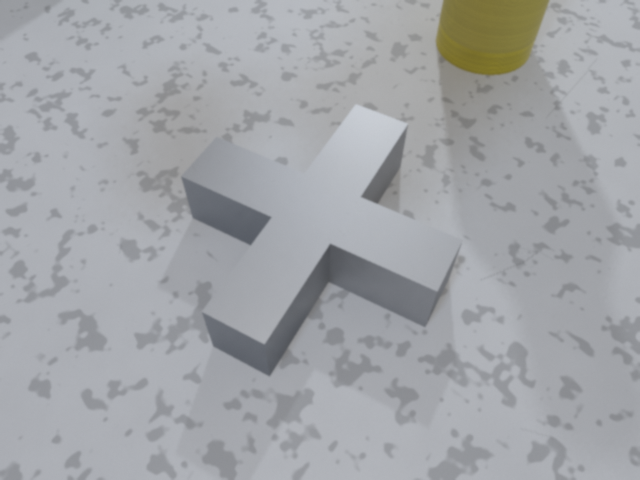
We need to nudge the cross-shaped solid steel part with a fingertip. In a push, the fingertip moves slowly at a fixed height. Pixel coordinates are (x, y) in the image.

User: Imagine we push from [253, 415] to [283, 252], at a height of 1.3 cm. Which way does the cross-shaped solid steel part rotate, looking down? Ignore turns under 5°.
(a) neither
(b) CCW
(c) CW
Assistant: c
